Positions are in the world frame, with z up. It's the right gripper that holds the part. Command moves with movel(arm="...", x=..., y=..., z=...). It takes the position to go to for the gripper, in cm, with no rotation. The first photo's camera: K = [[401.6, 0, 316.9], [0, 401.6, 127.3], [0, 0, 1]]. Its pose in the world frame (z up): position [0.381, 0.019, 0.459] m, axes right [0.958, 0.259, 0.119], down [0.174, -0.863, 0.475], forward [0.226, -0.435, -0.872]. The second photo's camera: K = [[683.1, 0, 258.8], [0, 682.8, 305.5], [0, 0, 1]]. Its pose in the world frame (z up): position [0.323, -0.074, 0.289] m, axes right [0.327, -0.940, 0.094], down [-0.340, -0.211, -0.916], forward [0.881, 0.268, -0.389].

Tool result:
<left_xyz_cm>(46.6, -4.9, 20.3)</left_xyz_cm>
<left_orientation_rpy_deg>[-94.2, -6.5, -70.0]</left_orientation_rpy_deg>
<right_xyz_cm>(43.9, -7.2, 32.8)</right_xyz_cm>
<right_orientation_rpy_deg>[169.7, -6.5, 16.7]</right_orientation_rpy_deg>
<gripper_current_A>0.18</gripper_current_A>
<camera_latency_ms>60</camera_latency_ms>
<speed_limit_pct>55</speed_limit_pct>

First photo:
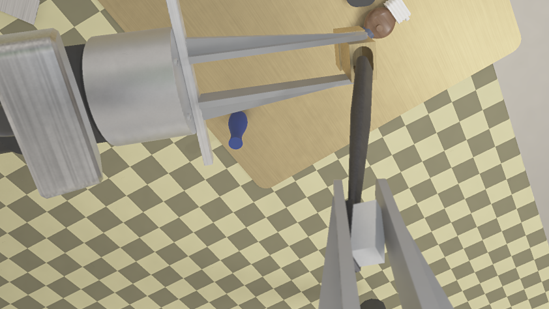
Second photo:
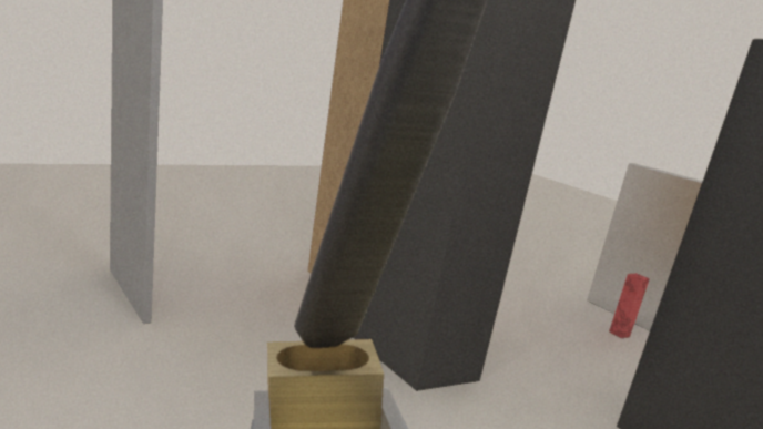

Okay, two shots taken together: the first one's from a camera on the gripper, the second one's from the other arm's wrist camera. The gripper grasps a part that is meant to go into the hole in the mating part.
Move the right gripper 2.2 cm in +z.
movel(arm="right", x=43.9, y=-7.2, z=35.0)
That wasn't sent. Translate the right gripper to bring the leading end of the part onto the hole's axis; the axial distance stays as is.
movel(arm="right", x=43.9, y=-7.2, z=32.8)
